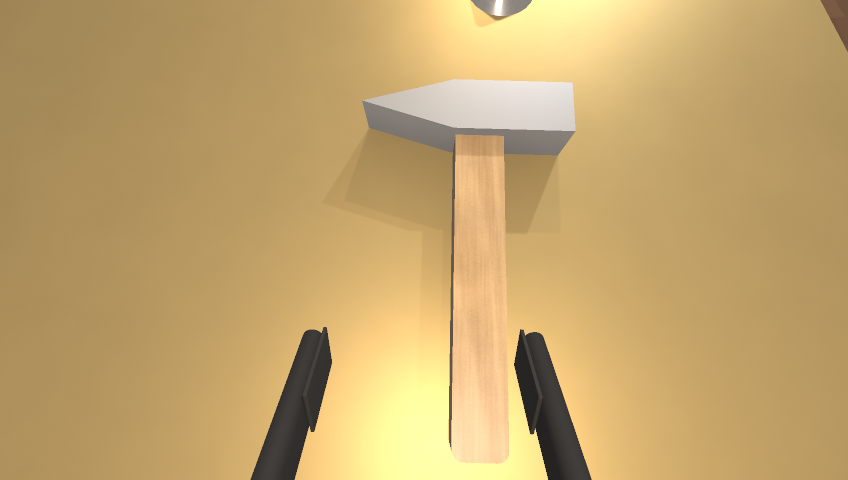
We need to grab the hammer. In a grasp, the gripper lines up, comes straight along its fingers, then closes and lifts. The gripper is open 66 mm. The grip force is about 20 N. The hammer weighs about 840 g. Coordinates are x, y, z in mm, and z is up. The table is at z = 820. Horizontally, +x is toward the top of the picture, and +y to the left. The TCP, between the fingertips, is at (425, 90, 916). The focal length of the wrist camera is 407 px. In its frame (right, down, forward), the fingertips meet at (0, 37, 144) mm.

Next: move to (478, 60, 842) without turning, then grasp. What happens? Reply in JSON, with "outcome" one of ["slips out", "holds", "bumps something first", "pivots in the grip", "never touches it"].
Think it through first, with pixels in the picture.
Open fingertips: (418, 246) and (536, 247)
Their height above the table: 22 mm
Way in: clear.
The fingers overlap it by 10 mm from their tips.
Width at the pads: 28 mm
Once gripped, the pads press on it head-on.
Weight: about 840 g
Center of mass: (484, 131)
That's more twist than the pads can resist.
Answer: {"outcome": "pivots in the grip"}

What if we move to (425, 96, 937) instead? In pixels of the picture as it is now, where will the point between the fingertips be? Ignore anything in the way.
(404, 347)

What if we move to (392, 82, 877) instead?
(443, 424)

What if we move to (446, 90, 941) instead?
(423, 277)

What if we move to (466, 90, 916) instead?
(423, 235)

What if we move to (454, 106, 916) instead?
(380, 264)

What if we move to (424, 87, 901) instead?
(431, 348)
